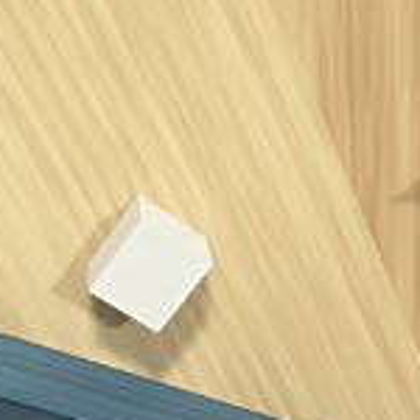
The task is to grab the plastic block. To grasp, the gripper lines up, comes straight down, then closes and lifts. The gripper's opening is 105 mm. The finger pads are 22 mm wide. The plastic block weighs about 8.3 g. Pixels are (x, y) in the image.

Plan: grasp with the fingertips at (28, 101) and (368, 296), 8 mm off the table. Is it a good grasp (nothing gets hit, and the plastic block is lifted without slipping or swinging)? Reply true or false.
false
